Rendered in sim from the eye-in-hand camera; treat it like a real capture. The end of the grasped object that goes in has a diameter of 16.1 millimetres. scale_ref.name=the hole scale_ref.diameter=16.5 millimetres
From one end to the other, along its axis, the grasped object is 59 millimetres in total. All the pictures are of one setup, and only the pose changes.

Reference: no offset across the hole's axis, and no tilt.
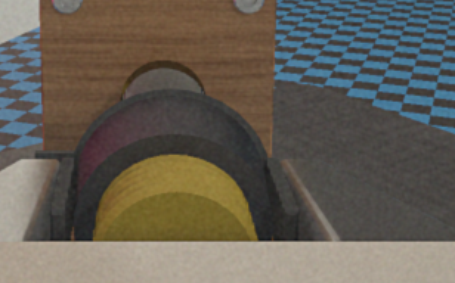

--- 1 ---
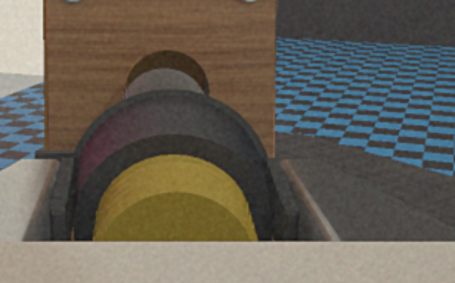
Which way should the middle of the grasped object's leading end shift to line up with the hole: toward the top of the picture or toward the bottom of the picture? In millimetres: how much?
2 mm up
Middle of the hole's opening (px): [167, 91]
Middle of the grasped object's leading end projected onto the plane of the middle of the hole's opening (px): [162, 100]
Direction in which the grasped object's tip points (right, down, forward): [0.00, -0.21, 0.98]

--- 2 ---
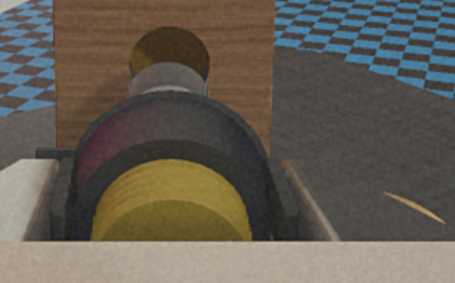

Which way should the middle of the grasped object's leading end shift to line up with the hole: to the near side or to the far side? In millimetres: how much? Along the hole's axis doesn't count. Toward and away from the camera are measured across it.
2 mm to the near side
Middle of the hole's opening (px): [169, 64]
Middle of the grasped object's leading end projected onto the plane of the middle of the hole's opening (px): [165, 74]
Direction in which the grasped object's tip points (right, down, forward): [0.02, -0.25, 0.97]

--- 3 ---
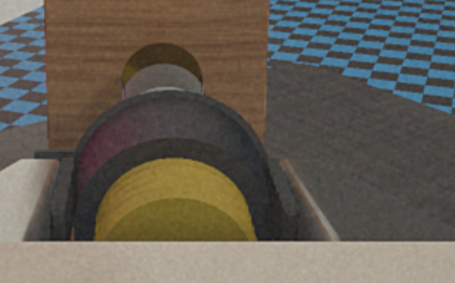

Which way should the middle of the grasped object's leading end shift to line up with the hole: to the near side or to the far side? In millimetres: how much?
0 mm
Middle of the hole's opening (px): [161, 81]
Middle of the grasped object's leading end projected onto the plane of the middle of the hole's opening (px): [161, 81]
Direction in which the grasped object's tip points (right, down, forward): [0.00, -0.24, 0.97]

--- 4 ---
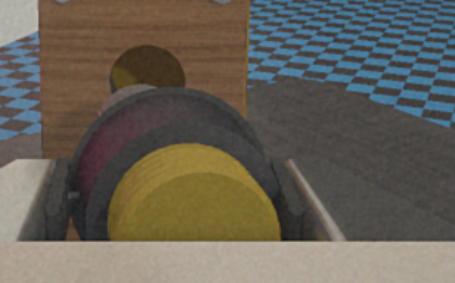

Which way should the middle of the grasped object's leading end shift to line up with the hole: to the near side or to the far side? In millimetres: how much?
1 mm to the near side
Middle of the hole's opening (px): [147, 81]
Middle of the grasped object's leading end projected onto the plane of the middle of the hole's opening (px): [141, 85]
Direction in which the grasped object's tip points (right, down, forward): [-0.14, -0.12, 0.98]

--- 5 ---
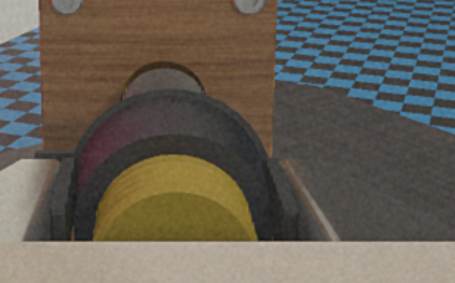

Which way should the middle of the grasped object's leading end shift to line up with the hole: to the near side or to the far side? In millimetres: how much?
0 mm
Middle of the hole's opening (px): [163, 102]
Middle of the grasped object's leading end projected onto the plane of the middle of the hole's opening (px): [163, 102]
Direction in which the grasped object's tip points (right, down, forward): [0.00, -0.21, 0.98]
